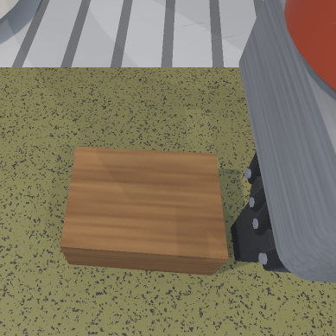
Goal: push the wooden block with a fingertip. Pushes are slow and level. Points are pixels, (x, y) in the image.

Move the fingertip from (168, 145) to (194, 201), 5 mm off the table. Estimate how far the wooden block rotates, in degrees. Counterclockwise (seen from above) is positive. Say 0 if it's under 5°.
-31
